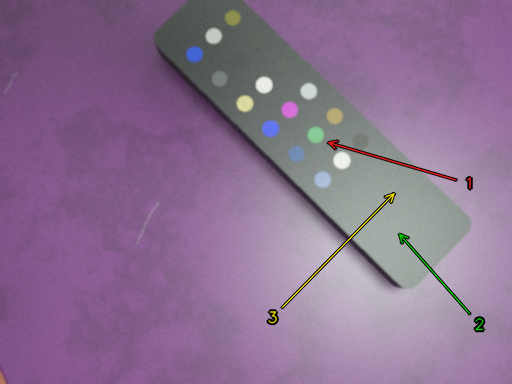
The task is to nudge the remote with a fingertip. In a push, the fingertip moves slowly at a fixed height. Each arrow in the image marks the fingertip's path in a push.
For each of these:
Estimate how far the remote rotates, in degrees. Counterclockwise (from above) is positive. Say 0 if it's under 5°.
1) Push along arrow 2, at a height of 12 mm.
0
